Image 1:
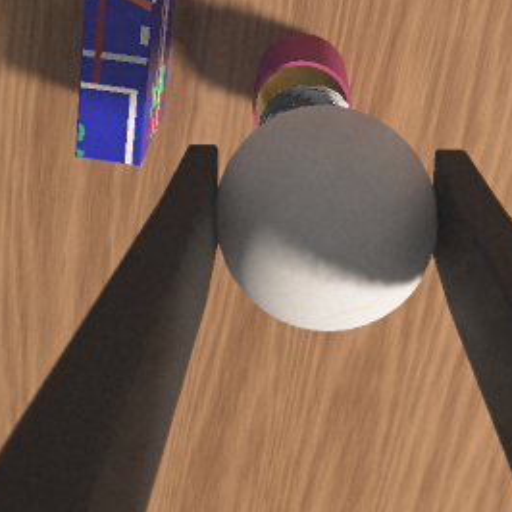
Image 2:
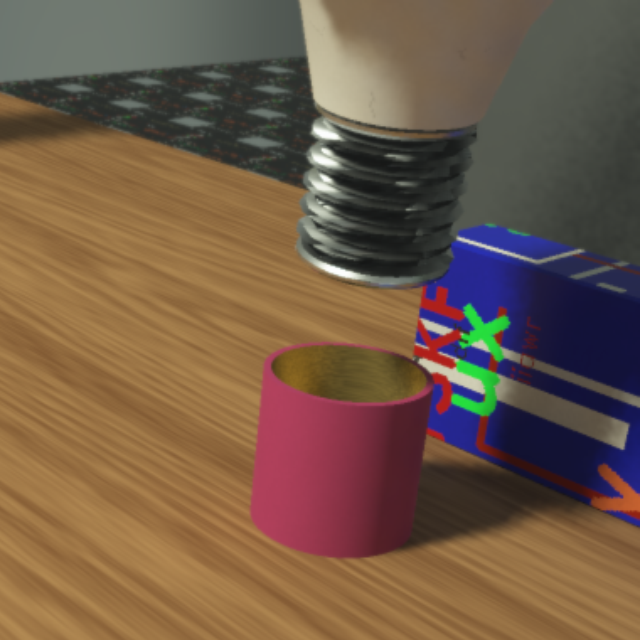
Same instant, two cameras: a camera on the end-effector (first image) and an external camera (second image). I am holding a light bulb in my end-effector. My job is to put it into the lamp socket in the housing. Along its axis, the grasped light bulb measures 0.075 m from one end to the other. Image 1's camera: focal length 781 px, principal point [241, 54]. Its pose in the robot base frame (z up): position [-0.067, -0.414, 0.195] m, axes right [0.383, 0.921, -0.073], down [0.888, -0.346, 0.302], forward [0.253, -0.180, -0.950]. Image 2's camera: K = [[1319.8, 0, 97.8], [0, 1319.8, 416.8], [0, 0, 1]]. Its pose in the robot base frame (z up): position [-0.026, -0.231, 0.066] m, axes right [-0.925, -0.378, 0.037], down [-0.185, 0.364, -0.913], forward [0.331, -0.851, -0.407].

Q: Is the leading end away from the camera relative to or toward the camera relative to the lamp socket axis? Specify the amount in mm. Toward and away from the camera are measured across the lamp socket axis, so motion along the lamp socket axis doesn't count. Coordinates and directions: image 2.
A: toward, 2.3 mm
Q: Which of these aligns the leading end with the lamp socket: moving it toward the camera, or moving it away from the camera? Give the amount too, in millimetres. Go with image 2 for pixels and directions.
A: away, 2.3 mm
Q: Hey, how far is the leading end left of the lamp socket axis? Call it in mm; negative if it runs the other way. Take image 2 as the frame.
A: -1.5
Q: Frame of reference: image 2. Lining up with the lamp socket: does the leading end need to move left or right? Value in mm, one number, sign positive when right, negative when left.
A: -1.5
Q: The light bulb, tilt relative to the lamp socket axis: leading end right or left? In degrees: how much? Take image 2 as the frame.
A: left, 2 degrees
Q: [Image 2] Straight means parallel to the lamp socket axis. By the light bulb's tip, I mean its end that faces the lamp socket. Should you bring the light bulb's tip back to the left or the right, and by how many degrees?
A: The right, 2°
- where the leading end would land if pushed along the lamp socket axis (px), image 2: [356, 378]
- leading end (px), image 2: [371, 259]
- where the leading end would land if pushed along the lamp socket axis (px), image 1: [305, 100]
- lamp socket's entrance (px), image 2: [348, 372]
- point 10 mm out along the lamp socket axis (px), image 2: [354, 317]
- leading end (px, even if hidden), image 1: [306, 129]
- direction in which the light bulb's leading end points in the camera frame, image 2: [-0.05, 0.87, 0.50]
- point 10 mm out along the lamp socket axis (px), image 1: [301, 121]
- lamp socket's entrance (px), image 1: [301, 108]
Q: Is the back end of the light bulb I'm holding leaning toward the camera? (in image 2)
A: Yes.
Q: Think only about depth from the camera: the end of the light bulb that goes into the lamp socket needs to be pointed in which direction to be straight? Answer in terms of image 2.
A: Toward the camera
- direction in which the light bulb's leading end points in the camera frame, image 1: [0.01, -0.22, 0.97]
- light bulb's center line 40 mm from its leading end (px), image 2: [413, 11]
